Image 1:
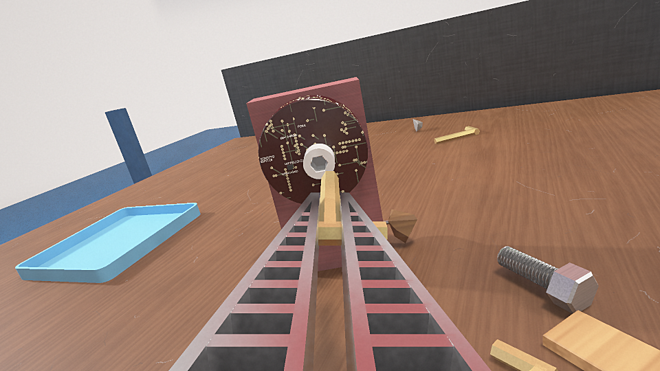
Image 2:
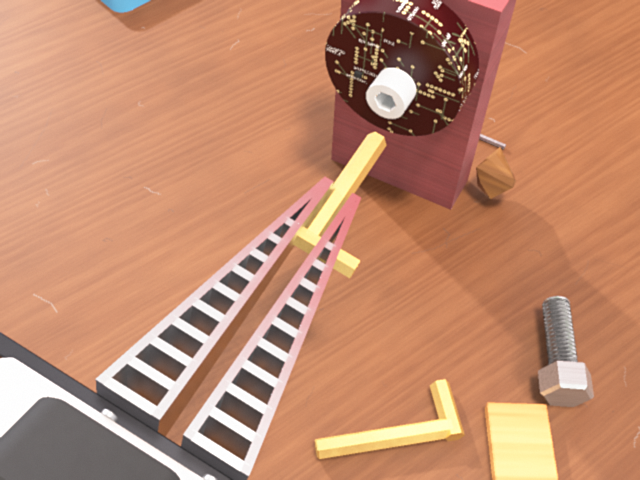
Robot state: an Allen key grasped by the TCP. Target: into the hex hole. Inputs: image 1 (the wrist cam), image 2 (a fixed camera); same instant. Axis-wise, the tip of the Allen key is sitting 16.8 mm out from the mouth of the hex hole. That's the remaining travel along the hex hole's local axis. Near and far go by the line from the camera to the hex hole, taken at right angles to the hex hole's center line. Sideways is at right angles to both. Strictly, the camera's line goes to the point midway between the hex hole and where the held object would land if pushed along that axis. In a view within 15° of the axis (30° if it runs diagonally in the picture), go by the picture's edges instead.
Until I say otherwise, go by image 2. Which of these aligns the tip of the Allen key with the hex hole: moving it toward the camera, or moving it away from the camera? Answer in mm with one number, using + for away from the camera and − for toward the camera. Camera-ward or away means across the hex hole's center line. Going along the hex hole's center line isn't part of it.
-1.1
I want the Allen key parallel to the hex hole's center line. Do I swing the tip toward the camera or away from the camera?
Away
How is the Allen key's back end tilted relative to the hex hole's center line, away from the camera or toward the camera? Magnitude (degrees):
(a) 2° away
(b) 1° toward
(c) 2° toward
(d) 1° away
a
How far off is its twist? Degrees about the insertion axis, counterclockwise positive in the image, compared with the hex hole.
-12
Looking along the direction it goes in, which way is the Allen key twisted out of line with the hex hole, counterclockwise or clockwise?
It's twisted 12° clockwise out of line.
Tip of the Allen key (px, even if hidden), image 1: x=329, y=177
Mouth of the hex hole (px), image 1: x=319, y=164
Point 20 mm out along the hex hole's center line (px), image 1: x=317, y=176
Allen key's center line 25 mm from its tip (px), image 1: x=329, y=198
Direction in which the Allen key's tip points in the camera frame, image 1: [0.00, -0.37, 0.93]
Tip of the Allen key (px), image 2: x=377, y=139
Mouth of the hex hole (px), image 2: x=385, y=101
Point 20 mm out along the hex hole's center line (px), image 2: x=362, y=133
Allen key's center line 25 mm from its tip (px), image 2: x=347, y=183
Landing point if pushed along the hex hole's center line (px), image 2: x=396, y=112
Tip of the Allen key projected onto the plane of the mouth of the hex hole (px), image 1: x=329, y=167
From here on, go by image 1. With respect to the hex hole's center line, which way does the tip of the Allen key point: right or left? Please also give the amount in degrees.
0°
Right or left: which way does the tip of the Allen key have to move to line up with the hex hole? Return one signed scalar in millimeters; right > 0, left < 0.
-5.8
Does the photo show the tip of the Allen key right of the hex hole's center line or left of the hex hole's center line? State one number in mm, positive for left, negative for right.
-5.8
